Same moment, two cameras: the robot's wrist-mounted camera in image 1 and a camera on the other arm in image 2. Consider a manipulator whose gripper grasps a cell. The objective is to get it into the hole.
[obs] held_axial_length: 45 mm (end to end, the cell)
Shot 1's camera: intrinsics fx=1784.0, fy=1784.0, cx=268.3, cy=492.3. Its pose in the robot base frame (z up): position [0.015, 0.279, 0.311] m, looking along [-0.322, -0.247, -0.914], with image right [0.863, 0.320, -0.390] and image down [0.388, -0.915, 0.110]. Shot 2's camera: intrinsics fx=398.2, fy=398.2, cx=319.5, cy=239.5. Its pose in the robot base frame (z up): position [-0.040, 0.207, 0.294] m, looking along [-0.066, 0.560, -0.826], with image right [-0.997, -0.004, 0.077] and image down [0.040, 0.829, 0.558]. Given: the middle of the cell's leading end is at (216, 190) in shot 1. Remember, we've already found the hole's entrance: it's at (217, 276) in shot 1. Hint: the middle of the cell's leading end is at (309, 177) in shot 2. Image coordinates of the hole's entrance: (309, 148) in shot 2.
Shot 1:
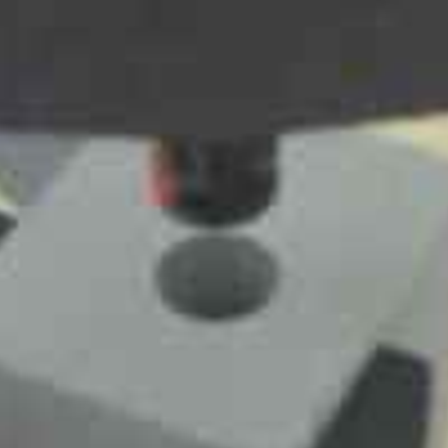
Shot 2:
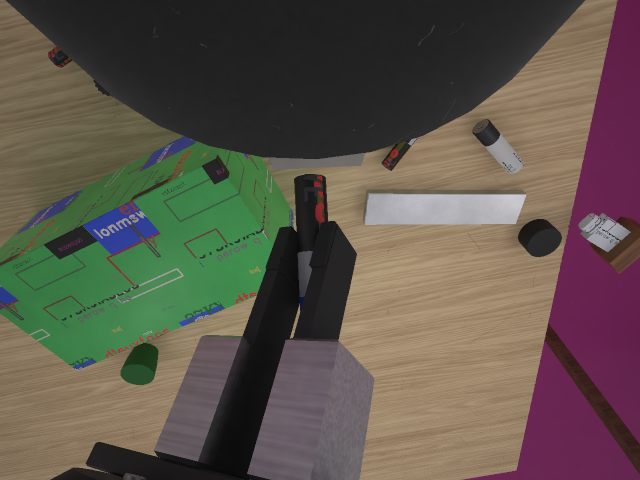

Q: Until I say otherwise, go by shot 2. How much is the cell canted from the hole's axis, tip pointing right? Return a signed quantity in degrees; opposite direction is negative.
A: 0

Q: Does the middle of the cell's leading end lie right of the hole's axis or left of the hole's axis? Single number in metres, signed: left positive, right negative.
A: 0.0003
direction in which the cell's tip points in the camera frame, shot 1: [0.01, 0.63, 0.78]
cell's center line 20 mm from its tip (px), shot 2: (313, 237)
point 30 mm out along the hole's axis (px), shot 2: (313, 237)
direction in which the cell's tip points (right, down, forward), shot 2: [-0.05, -0.99, 0.11]
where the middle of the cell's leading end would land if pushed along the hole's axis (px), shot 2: (308, 147)
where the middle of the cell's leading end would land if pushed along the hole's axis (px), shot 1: (220, 278)
